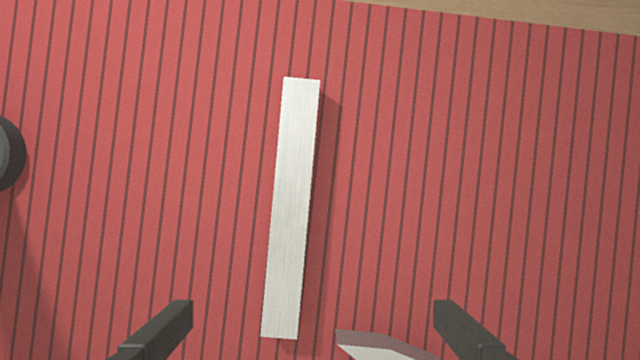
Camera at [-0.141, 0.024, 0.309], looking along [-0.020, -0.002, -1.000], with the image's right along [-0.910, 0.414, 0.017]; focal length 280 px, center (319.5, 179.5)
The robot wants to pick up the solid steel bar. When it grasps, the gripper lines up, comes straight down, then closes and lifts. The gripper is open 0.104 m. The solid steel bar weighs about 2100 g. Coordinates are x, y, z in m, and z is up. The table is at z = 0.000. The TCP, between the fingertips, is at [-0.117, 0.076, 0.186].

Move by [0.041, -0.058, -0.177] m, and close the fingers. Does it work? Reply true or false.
false

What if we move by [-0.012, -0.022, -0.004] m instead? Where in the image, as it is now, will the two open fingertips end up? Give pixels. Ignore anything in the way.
[202, 254] and [432, 255]
